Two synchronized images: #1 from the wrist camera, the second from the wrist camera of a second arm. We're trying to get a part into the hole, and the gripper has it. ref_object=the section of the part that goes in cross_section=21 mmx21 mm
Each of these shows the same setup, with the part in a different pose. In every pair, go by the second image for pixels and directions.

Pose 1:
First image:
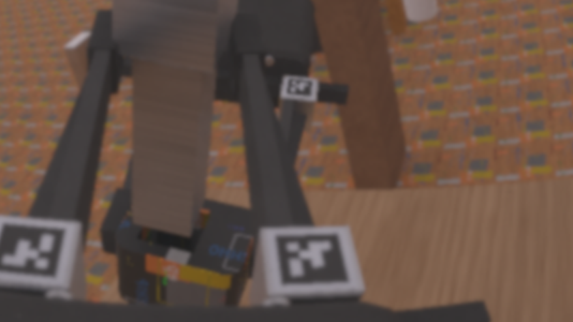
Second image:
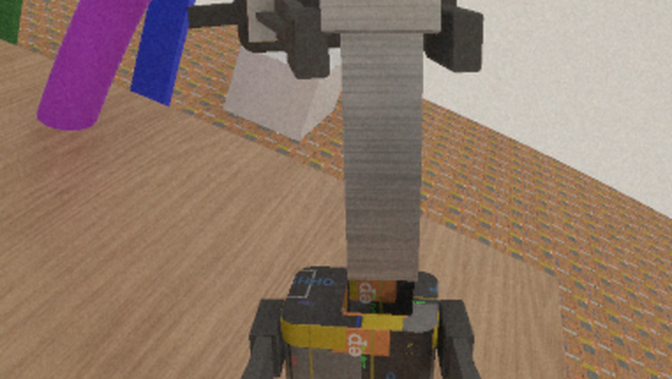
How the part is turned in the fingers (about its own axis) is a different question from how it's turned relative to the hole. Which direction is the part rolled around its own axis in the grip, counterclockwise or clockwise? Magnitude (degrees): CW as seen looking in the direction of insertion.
Clockwise, 16°
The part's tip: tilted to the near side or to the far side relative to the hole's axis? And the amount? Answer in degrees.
0°
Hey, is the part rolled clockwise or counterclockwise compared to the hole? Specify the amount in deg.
Counterclockwise, 2°
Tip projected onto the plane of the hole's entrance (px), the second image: [383, 291]

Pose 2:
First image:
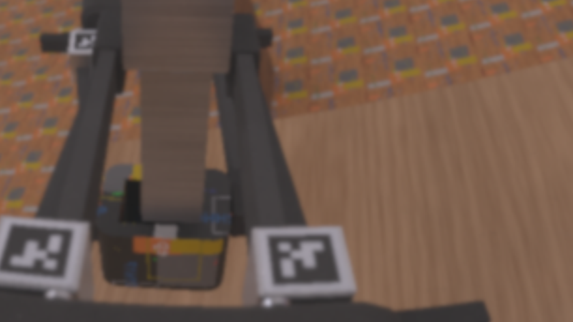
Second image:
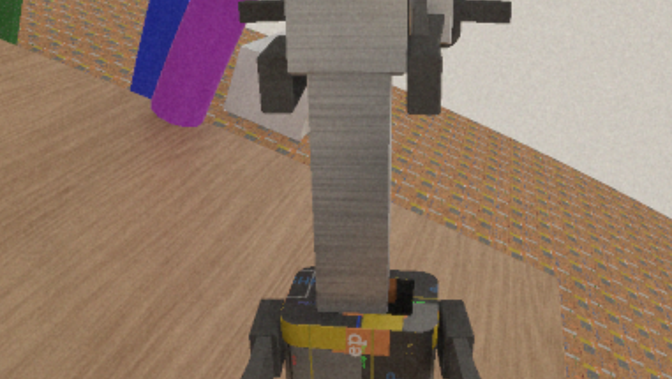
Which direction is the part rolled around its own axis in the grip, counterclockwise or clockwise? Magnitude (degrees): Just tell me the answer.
0°
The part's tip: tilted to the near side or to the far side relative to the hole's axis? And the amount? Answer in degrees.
0°
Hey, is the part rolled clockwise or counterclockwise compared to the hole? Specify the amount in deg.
Counterclockwise, 2°
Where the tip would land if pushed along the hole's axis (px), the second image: [354, 295]
